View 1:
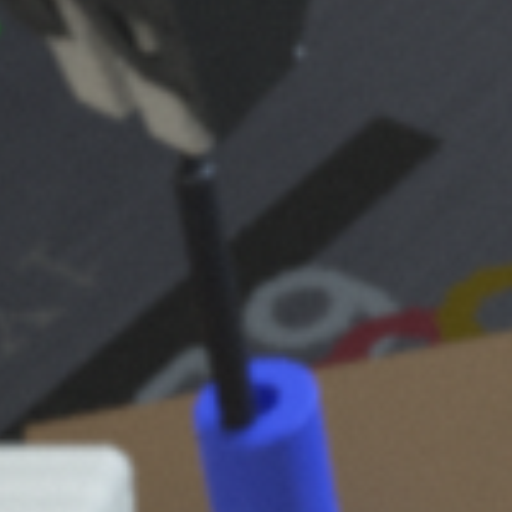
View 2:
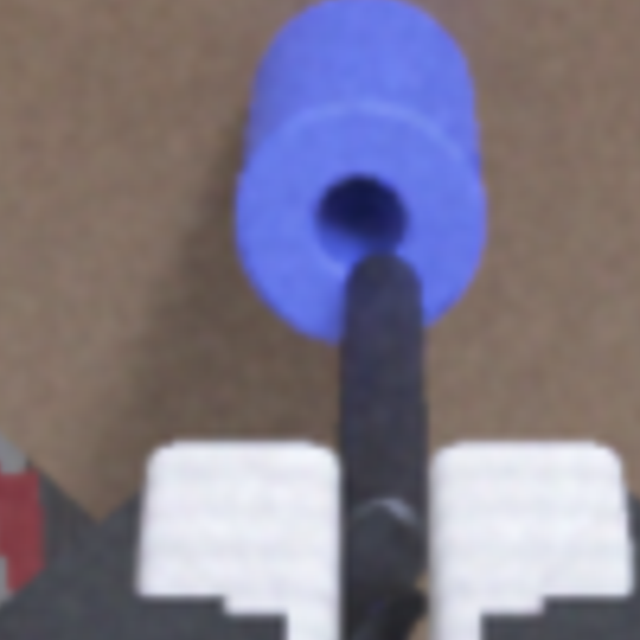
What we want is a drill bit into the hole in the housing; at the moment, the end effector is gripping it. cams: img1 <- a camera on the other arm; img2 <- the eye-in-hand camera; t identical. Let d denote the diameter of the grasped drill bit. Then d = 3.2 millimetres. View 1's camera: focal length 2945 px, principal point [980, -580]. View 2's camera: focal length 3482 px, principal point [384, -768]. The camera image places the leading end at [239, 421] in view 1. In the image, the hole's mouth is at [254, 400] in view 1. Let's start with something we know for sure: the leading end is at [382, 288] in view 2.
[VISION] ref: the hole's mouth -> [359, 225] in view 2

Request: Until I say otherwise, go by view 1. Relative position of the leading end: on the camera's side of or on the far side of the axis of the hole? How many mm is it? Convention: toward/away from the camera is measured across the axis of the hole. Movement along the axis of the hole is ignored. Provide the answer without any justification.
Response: camera's side, 2.2 mm
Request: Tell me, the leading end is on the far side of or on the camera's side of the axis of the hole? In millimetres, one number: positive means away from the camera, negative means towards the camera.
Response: -2.2
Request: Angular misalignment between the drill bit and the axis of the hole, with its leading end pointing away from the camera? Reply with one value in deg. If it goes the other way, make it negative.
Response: 0
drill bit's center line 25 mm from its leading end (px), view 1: [193, 174]
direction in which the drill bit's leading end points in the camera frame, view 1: [0.04, 0.91, 0.42]
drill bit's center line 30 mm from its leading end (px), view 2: [382, 608]
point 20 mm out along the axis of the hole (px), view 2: [355, 409]
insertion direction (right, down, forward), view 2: [0.00, -0.02, 1.00]
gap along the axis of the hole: 0.1 mm
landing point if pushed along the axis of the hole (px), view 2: [382, 287]
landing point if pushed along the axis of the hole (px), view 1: [239, 423]
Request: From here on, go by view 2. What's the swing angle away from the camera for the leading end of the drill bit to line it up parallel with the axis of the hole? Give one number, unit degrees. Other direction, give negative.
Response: 0
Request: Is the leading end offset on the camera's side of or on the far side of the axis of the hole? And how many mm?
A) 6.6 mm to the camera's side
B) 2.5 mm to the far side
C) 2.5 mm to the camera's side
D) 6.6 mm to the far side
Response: B
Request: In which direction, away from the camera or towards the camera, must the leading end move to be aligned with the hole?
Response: towards
